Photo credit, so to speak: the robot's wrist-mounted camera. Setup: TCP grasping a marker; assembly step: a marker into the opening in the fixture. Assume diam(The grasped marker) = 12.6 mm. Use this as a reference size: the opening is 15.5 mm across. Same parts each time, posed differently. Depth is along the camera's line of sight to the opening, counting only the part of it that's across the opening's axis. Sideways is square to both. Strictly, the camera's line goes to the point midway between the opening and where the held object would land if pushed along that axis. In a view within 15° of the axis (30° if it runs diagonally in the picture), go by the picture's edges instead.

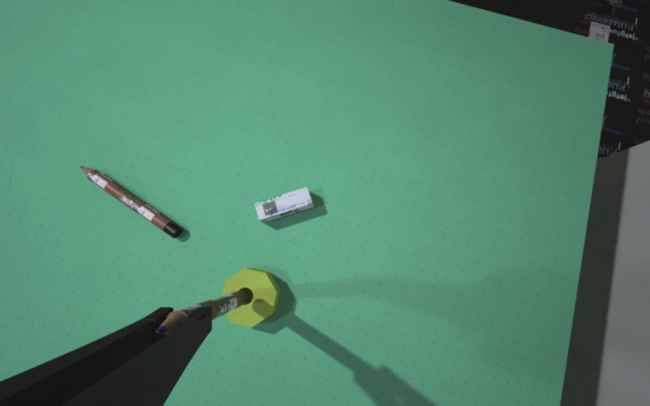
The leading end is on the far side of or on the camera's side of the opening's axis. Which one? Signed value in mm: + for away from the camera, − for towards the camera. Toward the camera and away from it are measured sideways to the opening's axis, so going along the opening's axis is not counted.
0.0

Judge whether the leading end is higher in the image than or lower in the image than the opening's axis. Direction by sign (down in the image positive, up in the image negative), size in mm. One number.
0.0

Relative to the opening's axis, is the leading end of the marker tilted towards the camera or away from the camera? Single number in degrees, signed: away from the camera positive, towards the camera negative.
0
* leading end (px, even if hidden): (239, 298)
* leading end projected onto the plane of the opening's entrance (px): (244, 296)
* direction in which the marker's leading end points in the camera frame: [0.00, 0.20, 0.98]

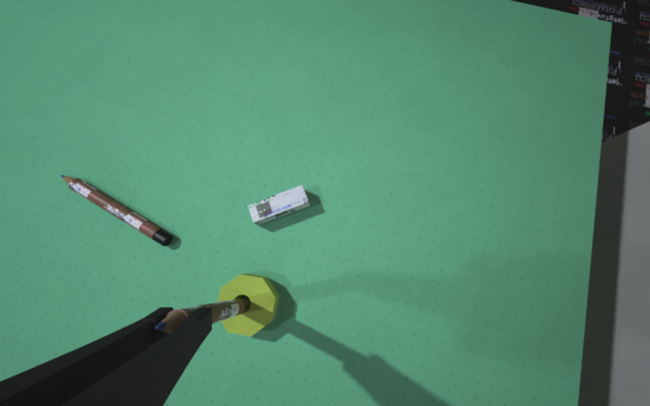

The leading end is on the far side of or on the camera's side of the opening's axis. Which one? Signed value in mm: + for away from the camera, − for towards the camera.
0.0

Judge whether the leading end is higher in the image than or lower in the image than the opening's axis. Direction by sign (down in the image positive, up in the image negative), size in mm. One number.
1.4
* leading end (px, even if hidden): (241, 305)
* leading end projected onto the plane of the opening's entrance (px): (242, 305)
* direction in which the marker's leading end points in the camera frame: [0.02, 0.26, 0.97]

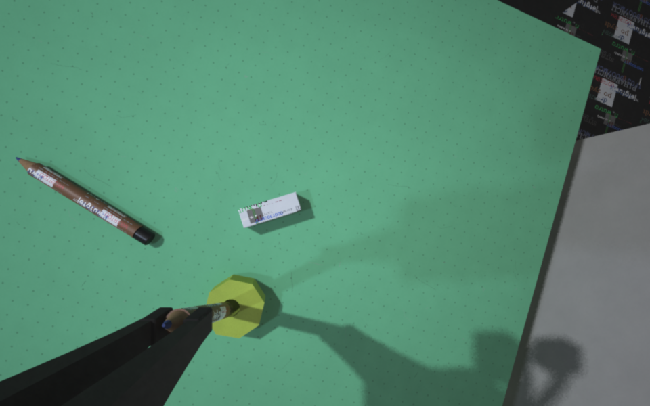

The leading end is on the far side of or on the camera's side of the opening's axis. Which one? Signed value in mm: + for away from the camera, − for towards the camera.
-0.5

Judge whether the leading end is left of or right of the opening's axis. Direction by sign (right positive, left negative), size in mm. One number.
-3.0

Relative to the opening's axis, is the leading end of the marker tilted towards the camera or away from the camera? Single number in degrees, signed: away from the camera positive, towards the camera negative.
13
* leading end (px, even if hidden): (225, 309)
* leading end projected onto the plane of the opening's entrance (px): (227, 306)
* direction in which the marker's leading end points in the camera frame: [-0.10, 0.28, 0.95]

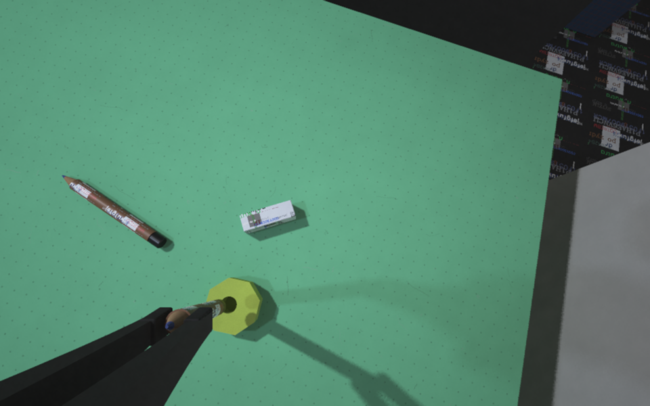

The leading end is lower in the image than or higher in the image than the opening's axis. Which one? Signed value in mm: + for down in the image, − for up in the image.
-1.2

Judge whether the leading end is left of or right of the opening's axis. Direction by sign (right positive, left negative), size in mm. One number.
-1.6

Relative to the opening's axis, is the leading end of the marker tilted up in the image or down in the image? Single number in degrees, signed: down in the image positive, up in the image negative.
2
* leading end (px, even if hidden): (218, 306)
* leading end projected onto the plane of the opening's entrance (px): (226, 303)
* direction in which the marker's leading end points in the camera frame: [-0.16, 0.26, 0.95]
